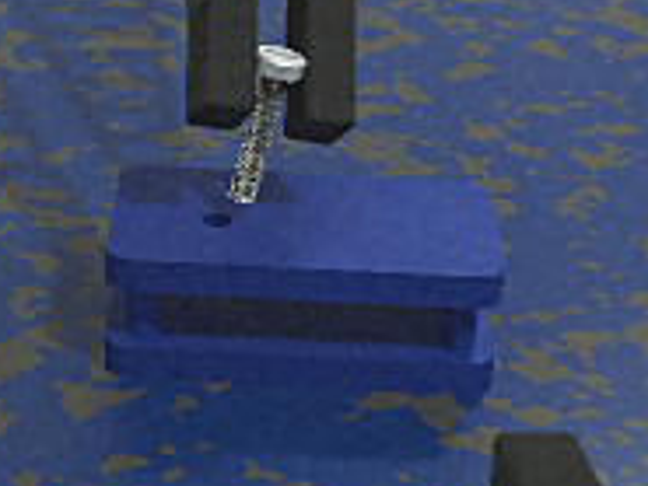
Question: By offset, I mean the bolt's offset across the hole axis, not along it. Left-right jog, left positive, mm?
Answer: 3 mm

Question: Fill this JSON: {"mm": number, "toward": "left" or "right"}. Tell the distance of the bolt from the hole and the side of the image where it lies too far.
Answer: {"mm": 3, "toward": "right"}

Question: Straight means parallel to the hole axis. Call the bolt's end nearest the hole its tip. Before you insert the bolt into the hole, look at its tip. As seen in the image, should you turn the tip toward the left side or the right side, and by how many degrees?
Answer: The right side, 12 degrees

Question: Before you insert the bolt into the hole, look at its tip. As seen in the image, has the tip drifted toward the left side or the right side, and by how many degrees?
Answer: The left side, 12 degrees

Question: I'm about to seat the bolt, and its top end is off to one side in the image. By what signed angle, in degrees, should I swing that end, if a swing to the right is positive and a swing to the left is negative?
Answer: -12°
